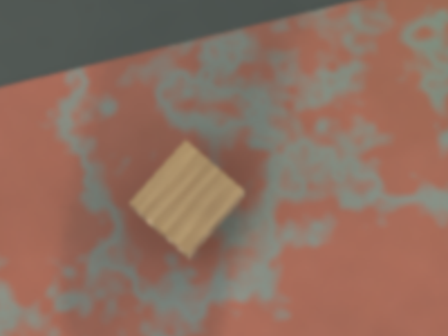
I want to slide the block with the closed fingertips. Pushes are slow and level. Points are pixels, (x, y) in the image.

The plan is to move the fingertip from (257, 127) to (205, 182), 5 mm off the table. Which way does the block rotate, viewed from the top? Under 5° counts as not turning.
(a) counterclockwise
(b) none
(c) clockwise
b
